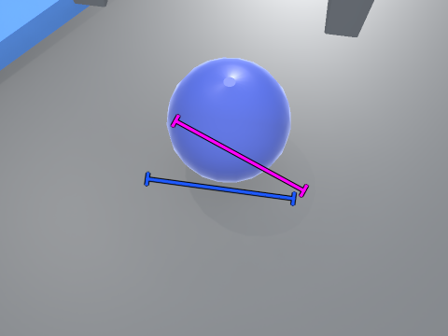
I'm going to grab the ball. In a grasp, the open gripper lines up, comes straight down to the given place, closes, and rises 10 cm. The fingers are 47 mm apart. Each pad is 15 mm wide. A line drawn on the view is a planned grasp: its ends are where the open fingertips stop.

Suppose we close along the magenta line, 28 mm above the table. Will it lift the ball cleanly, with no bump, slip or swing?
No.
